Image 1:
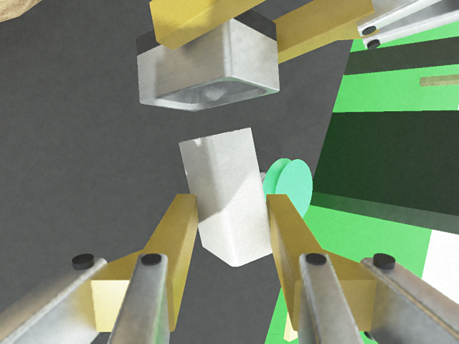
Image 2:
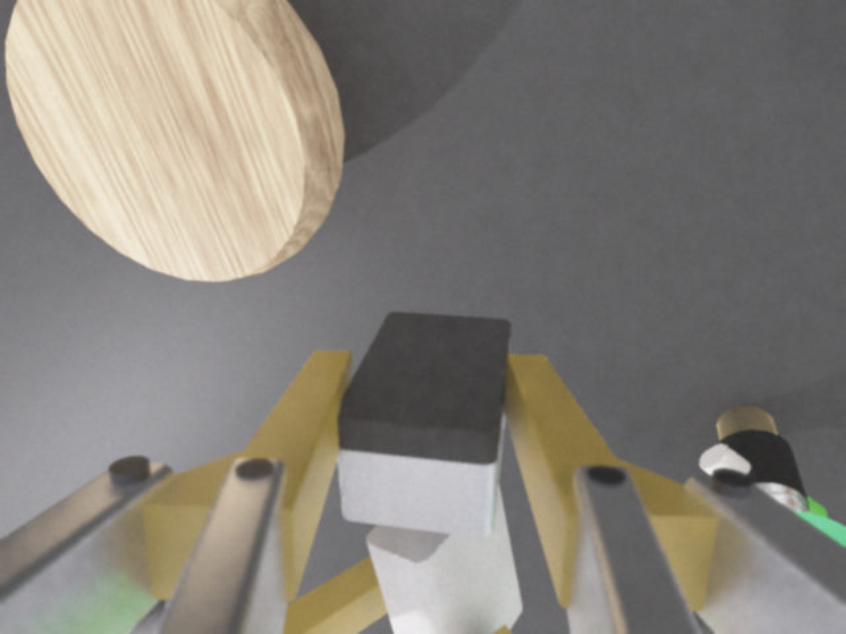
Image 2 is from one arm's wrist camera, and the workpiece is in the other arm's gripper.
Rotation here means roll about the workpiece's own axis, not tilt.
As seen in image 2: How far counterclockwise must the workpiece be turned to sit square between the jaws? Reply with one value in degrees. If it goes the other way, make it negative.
-25.2
